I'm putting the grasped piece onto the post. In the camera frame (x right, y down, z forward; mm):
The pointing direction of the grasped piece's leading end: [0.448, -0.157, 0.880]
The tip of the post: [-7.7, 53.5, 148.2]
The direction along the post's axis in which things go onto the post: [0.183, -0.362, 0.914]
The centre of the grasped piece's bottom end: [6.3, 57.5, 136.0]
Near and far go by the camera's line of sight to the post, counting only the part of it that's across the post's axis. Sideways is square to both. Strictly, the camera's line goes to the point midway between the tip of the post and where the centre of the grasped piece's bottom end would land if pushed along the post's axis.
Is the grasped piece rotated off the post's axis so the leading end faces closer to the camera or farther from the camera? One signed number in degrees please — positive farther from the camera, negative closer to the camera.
7
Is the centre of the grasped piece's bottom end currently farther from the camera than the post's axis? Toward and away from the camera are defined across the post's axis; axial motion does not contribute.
No
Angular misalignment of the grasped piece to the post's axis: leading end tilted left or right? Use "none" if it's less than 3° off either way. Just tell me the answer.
Right
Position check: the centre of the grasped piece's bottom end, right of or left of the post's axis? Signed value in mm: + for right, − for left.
15.7
